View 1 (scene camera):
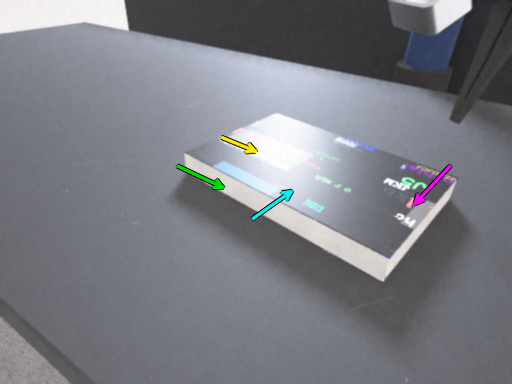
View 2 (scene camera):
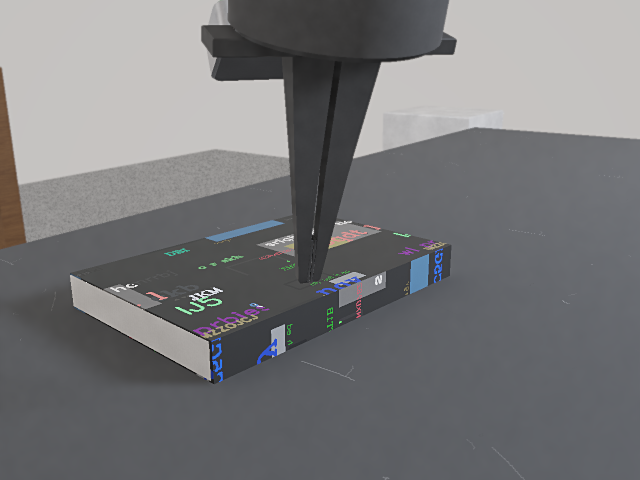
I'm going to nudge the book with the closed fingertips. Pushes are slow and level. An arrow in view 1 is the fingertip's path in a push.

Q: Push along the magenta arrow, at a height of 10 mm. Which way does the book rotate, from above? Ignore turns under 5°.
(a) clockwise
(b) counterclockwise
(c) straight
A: a
